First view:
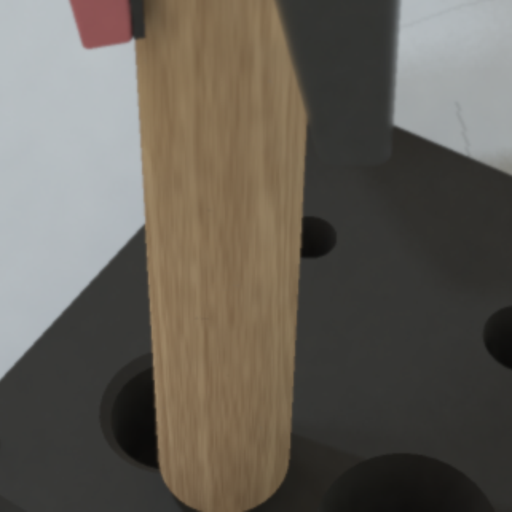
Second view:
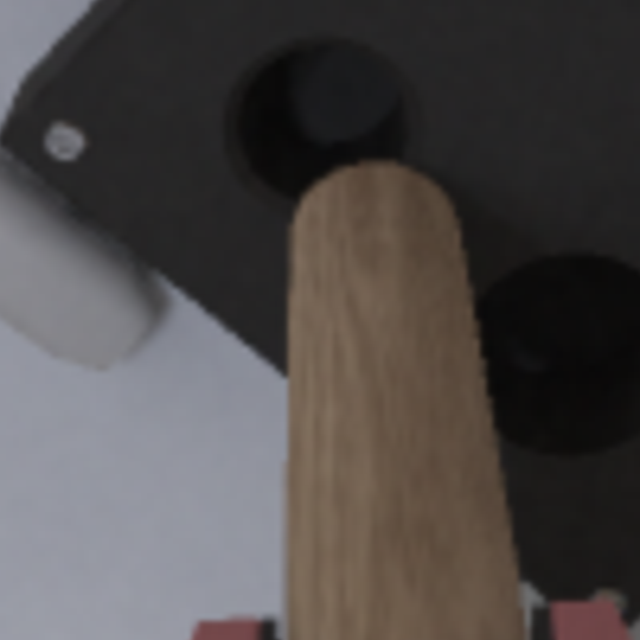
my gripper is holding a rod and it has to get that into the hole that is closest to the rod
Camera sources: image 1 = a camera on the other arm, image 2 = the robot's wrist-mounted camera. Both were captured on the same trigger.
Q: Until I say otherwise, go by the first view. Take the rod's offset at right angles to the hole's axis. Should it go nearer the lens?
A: No
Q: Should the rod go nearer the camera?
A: No
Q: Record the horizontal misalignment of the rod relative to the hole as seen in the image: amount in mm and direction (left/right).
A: 7 mm right
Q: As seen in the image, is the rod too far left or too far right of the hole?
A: Too far right
